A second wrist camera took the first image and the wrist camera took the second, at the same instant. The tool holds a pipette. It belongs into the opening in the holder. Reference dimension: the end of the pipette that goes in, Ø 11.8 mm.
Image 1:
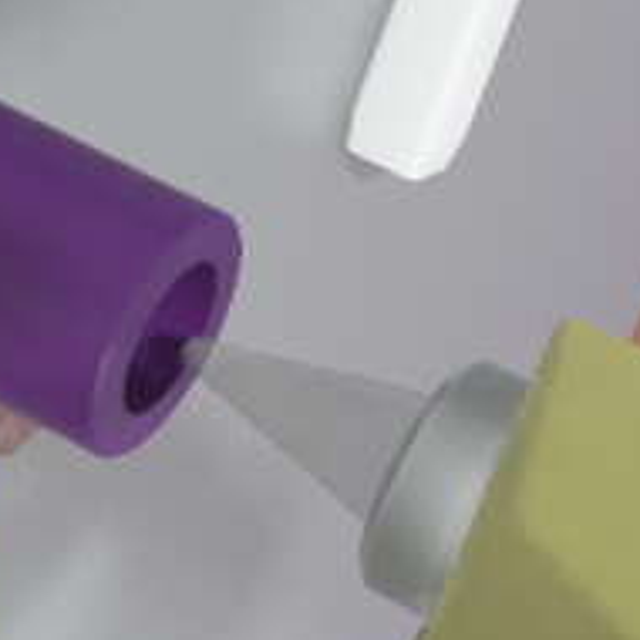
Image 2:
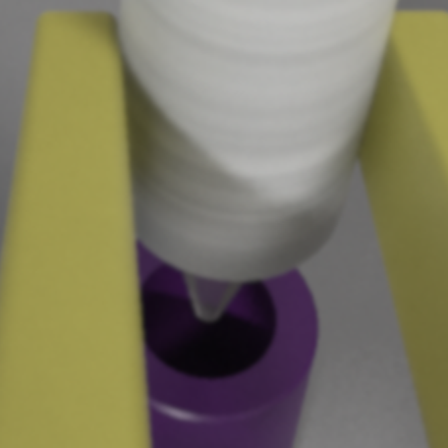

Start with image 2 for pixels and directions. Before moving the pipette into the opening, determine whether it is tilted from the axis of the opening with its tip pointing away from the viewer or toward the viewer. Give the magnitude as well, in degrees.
1 deg away

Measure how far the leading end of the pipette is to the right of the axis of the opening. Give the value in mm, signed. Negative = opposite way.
0.1

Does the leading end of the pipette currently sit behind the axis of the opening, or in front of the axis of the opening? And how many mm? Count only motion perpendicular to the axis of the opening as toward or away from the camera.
0.6 mm in front

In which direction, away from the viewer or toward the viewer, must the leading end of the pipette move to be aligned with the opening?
Away
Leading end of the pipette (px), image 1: (189, 350)
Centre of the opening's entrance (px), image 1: (171, 338)
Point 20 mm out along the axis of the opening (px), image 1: (394, 451)
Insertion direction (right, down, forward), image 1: [-0.89, -0.43, 0.17]
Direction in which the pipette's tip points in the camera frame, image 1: [-0.88, -0.44, 0.18]
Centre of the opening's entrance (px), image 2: (206, 314)
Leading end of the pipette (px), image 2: (208, 309)
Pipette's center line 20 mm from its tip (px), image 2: (226, 187)
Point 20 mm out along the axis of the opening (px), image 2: (222, 192)
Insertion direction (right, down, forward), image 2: [0.00, 0.71, 0.71]
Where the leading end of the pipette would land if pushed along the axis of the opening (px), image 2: (206, 320)
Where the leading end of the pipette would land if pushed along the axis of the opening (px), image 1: (167, 339)
